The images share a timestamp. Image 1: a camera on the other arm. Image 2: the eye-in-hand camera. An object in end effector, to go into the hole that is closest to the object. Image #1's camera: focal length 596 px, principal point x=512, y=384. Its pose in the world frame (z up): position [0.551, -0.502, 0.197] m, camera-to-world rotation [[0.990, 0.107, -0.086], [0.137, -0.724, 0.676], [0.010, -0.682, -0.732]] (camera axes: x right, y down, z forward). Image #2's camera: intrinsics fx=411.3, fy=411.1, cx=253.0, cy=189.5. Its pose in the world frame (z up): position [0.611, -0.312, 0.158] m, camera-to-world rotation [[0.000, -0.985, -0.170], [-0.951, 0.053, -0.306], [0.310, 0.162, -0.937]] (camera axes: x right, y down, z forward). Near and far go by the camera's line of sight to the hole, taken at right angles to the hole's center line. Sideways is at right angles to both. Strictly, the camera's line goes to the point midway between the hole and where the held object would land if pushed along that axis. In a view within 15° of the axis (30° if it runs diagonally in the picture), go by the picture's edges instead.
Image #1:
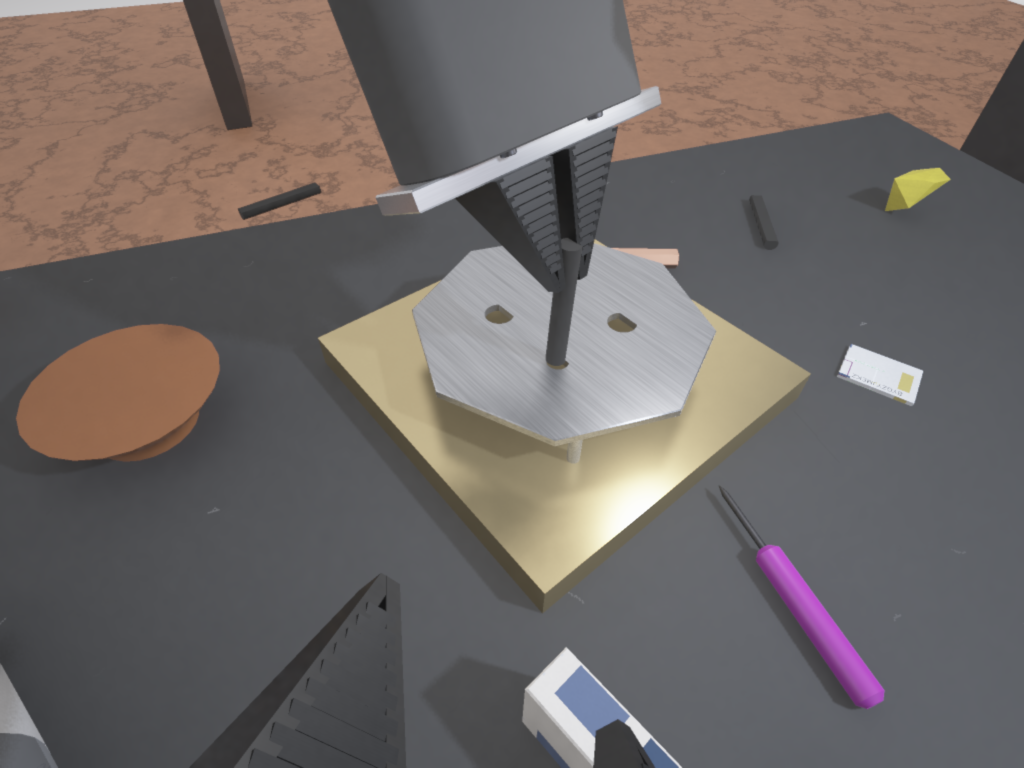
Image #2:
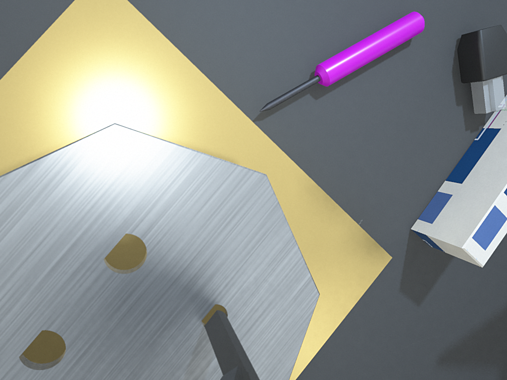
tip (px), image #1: x=555, y=359
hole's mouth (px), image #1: x=557, y=361
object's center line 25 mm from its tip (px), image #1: x=562, y=307
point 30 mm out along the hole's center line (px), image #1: x=563, y=299
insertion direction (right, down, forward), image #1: [-0.01, 0.68, 0.73]
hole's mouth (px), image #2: x=214, y=317
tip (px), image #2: x=215, y=321
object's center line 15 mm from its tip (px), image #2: x=226, y=344
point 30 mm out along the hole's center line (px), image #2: x=240, y=370
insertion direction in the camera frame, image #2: [-0.31, -0.16, 0.94]
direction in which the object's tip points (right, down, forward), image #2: [-0.28, -0.13, 0.95]
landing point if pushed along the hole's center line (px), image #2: x=214, y=319
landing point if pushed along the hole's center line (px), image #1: x=555, y=361
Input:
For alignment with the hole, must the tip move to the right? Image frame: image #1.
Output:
yes
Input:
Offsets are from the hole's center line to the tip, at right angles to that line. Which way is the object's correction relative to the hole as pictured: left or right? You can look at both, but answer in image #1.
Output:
Right
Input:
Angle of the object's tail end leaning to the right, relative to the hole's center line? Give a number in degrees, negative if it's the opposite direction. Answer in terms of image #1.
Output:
1.8
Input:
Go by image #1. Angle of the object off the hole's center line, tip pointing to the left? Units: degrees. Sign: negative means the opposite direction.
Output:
1.8
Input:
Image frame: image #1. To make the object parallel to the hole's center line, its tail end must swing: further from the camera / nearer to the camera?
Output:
nearer
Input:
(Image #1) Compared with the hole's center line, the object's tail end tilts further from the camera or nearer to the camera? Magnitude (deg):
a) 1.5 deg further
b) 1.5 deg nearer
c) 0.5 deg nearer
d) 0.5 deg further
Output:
a
